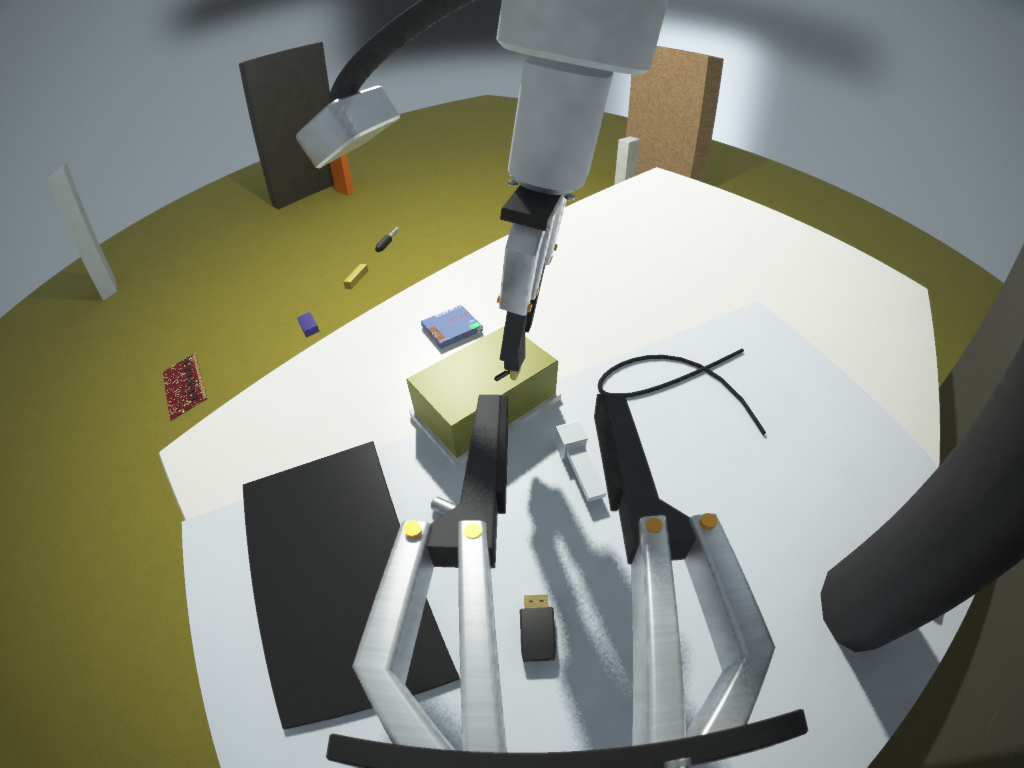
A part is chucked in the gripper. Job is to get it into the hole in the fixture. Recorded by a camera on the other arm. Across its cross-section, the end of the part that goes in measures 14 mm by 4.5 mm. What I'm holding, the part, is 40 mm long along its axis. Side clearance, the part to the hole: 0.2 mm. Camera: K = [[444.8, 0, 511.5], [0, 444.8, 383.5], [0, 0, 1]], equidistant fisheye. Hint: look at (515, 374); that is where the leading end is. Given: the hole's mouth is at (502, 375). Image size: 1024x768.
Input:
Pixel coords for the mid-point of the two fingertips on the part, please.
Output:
(516, 341)

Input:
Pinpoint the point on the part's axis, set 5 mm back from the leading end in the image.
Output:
(515, 368)

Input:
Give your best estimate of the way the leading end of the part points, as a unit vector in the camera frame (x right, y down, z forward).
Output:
[0.01, 0.82, 0.57]

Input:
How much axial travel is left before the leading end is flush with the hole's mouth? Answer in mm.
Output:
11.6 mm

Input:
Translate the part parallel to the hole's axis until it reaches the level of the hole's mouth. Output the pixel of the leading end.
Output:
(515, 386)

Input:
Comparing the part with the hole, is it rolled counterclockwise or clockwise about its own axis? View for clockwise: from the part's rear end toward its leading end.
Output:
counterclockwise

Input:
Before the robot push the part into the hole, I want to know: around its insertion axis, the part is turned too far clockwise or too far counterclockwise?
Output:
Too far counterclockwise

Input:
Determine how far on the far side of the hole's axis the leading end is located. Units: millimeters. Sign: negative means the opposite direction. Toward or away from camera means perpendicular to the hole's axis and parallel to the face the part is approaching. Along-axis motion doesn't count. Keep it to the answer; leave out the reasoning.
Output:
-11.6

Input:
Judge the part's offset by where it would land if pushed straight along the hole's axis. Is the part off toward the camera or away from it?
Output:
toward

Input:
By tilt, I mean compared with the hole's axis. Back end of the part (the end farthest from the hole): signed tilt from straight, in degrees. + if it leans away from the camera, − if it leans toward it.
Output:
11°
